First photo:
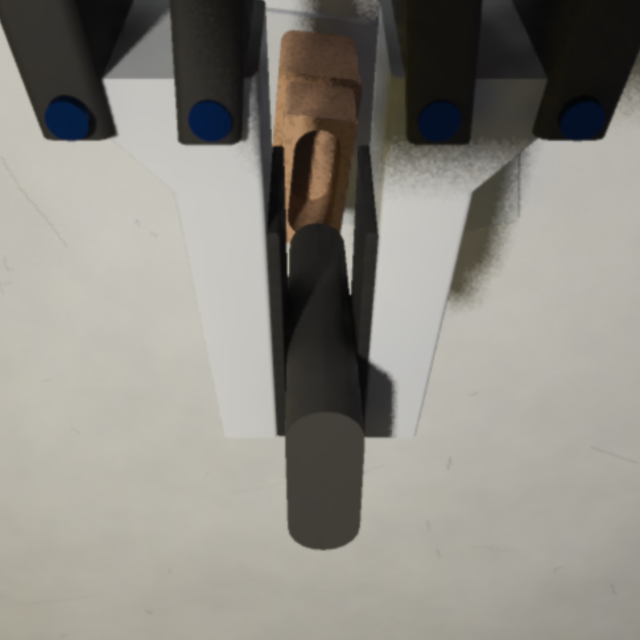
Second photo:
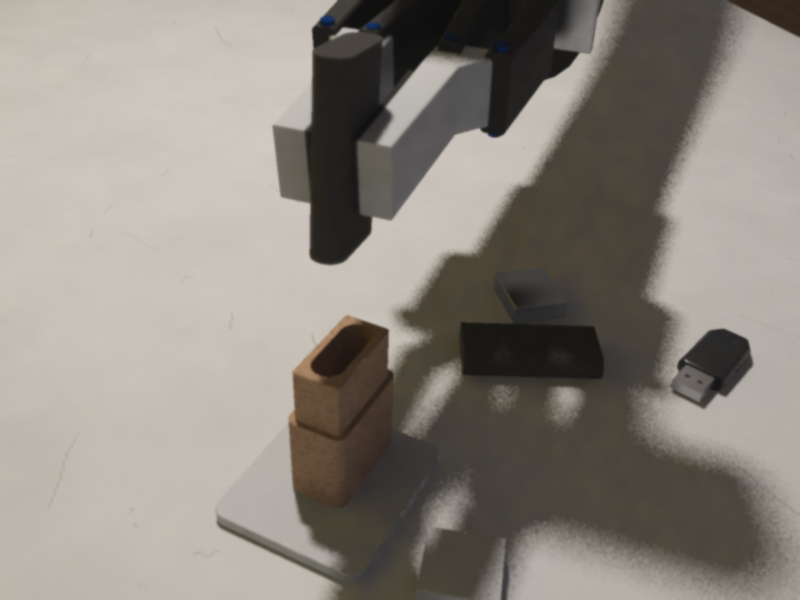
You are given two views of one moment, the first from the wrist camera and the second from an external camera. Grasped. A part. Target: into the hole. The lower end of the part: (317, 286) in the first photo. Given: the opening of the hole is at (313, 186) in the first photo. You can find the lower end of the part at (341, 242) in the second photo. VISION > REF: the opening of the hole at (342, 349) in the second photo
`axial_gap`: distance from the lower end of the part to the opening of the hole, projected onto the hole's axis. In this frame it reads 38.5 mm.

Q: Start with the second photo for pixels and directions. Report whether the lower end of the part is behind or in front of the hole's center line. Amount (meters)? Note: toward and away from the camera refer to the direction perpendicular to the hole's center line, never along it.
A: 0.001 m in front
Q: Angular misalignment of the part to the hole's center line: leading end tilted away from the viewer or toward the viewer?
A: Toward
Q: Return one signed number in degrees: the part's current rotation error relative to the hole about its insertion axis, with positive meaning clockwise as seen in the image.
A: -6
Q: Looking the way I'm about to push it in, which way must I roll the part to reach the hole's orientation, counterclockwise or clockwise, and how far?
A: Clockwise, 6°.
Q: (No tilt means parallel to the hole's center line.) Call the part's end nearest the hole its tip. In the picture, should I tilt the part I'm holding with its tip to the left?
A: No
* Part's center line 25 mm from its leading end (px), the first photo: (319, 362)
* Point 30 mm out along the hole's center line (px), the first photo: (314, 258)
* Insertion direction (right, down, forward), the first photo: [-0.01, -0.68, 0.73]
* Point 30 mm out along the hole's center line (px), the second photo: (341, 266)
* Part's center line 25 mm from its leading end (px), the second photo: (344, 157)
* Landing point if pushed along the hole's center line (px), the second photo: (342, 351)
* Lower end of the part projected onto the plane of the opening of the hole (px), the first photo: (315, 189)
